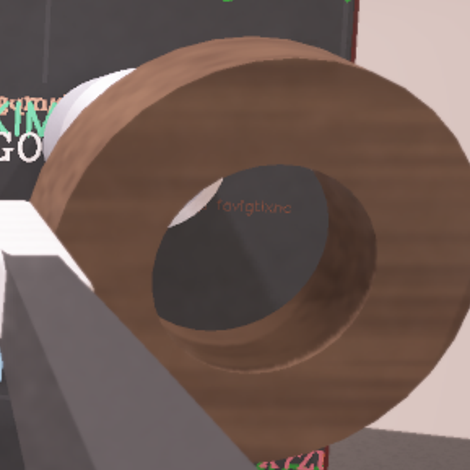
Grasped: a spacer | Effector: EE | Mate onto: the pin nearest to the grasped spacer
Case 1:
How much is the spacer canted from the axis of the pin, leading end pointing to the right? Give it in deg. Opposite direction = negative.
-11

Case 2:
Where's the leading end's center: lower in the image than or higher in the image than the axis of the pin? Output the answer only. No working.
lower

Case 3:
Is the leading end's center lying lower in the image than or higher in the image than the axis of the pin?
lower

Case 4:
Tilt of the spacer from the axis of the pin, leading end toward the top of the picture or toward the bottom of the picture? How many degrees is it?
up, 14°

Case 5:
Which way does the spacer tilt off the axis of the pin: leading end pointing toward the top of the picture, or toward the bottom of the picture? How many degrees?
up, 14°

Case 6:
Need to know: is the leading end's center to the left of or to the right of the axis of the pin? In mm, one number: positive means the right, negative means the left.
5.3

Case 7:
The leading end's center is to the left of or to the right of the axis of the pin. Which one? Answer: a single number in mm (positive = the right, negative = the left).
5.3

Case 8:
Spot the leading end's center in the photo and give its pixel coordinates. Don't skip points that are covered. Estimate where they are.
[223, 235]

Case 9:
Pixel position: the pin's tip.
[144, 150]

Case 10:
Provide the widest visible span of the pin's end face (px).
146 px

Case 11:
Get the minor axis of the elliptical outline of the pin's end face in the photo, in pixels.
138 px

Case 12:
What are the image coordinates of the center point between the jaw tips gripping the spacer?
[235, 237]

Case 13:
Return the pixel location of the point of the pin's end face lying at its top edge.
[146, 80]

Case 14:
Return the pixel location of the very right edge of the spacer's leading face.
[425, 225]

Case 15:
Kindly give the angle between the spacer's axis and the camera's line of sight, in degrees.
28°

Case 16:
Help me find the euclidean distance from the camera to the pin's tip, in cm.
21.8 cm

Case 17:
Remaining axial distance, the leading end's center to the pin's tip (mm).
Can't tell exactly from nearly end-on: probably 32 to 55 mm. A side view would help.

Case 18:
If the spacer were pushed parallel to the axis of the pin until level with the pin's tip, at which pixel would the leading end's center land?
[178, 213]

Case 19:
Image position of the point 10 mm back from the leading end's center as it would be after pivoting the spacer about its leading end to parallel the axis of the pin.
[239, 242]

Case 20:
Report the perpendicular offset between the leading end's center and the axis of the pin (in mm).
11.0 mm
